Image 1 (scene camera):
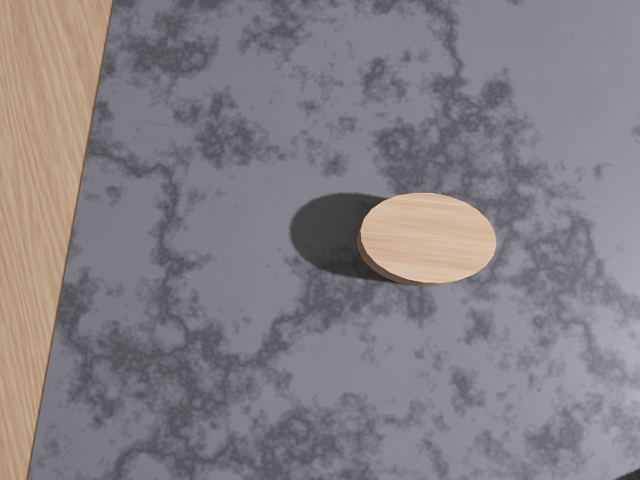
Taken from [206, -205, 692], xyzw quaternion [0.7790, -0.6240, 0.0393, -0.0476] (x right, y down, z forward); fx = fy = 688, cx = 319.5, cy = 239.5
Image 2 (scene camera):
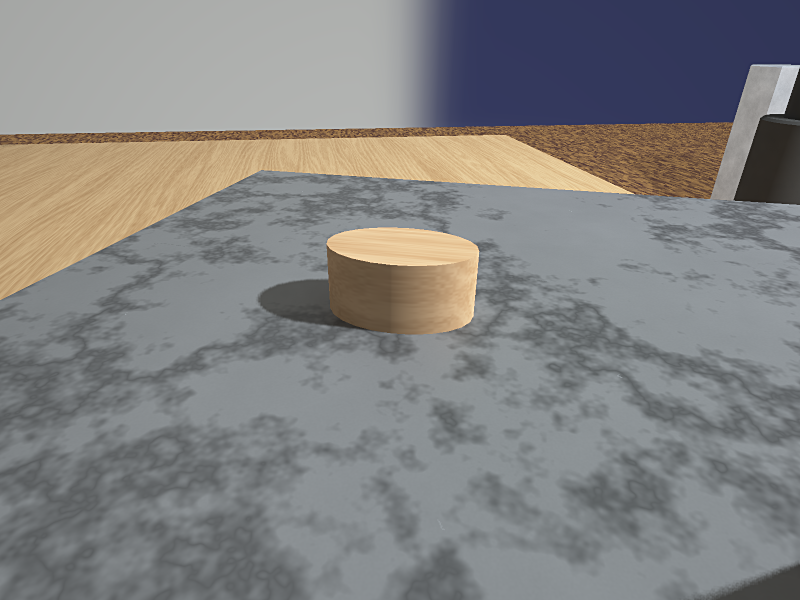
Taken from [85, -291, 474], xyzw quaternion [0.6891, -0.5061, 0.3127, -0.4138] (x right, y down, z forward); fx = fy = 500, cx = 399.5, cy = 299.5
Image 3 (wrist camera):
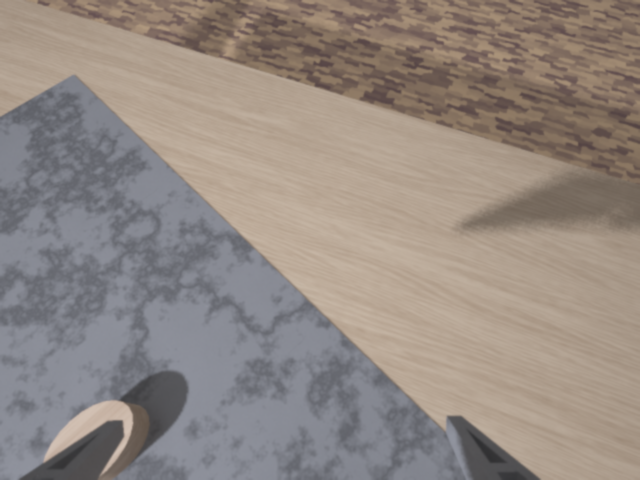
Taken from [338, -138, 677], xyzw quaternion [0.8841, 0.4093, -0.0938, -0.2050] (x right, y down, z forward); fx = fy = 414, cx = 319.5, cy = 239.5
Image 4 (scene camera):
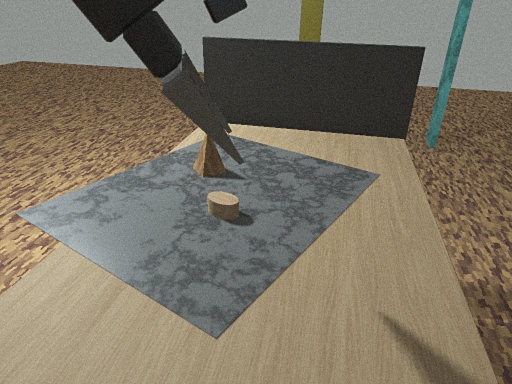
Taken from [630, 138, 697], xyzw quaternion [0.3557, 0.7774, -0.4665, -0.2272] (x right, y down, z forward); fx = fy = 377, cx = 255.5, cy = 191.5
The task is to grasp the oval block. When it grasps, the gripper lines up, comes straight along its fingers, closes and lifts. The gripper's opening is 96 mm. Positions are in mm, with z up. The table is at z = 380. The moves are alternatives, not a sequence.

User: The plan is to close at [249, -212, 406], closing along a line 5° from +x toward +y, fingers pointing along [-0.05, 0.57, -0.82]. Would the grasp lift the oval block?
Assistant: No

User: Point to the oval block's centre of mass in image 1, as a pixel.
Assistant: [423, 241]

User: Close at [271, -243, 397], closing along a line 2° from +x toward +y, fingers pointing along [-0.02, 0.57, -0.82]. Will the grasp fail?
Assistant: No

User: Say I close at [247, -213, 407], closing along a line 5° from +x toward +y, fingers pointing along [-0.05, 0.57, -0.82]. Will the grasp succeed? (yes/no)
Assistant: no
